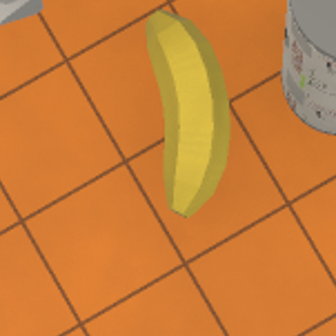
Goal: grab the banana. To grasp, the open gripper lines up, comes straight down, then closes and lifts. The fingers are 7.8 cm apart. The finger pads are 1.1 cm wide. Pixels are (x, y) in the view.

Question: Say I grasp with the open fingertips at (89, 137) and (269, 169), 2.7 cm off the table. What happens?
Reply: The fingers miss it, and close on air.
